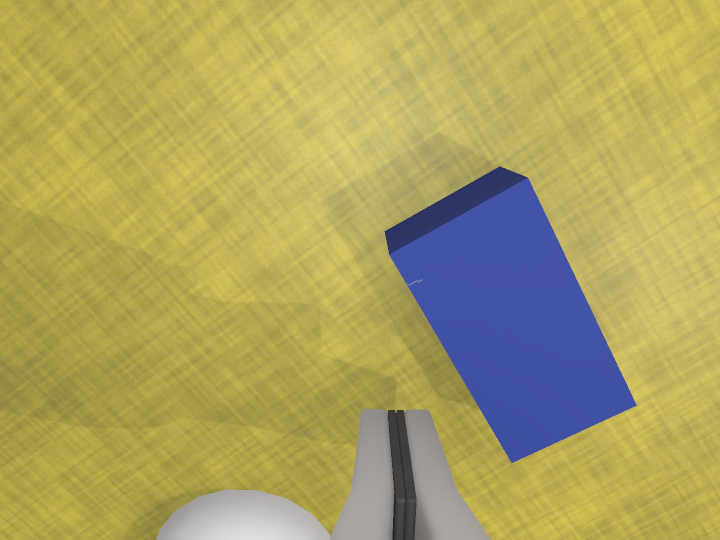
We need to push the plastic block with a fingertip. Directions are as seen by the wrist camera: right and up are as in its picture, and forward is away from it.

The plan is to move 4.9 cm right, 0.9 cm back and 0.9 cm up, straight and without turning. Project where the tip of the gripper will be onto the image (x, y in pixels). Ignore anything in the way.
(594, 419)

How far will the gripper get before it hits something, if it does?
About 1.3 cm

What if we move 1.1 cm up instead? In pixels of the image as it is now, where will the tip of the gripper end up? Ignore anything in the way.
(394, 401)

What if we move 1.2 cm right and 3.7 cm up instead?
(439, 305)

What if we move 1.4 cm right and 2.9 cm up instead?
(448, 335)

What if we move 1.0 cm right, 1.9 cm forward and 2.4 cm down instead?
(423, 501)
